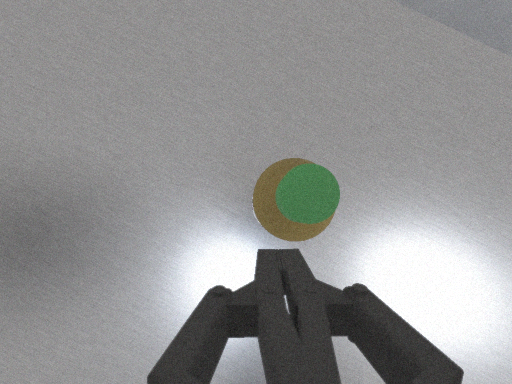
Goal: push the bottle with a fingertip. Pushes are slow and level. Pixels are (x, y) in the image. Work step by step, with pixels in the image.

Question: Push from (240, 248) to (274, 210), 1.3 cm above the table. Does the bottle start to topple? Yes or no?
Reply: Center of mass: (286, 202)
The push is 1.3 cm up, and the edge of the base is 2.6 cm past the center of mass.
Tipping takes table friction over about 2.0, and most tables have less.
Answer: No
